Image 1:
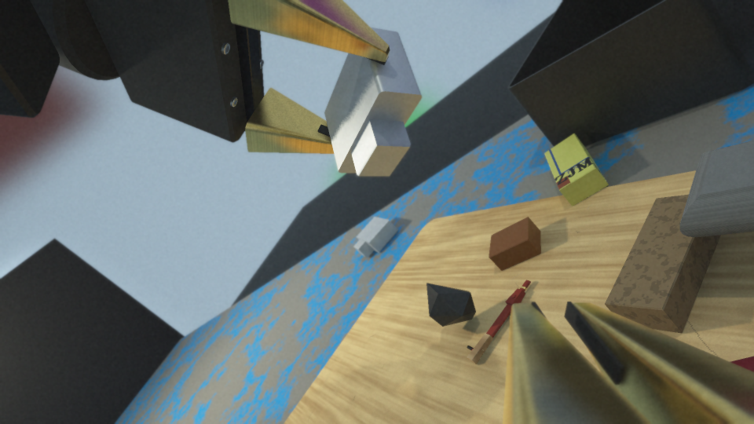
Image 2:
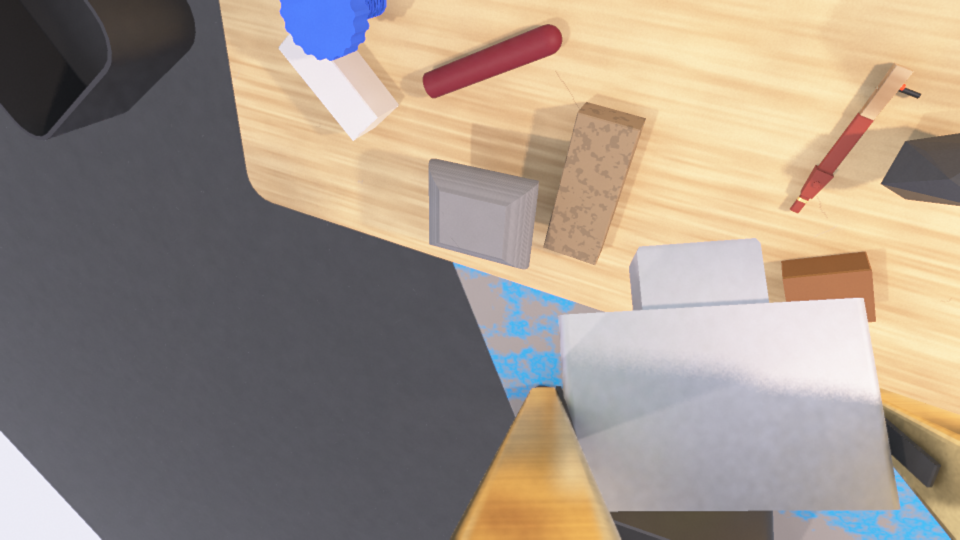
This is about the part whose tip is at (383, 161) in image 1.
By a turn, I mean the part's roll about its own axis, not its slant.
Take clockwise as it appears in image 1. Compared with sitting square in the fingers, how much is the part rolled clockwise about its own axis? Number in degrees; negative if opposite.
12
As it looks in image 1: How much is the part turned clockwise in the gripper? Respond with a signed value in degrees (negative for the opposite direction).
12
